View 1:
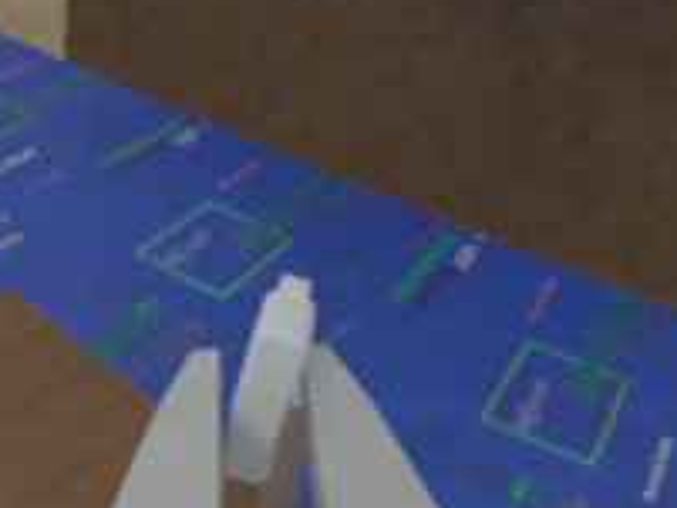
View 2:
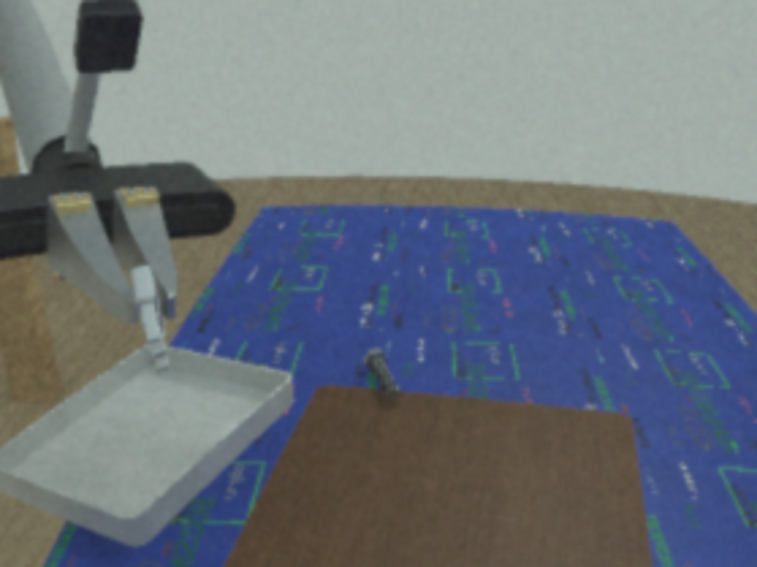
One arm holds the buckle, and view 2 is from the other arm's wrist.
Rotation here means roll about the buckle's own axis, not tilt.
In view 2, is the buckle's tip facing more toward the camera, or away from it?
Toward

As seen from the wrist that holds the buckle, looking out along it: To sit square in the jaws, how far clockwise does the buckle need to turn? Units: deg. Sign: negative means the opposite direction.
-18

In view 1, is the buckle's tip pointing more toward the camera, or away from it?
Away
